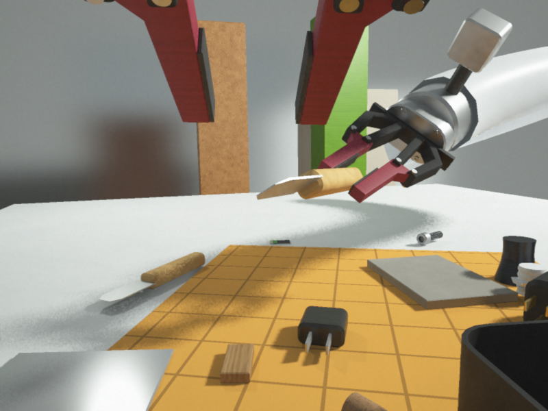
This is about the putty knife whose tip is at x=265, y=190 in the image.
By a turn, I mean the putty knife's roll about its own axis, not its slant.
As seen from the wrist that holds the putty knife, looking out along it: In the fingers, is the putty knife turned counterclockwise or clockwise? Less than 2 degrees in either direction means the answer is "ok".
counterclockwise
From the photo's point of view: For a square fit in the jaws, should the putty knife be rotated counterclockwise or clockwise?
counterclockwise
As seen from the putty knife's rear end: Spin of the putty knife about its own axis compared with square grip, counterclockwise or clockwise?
counterclockwise
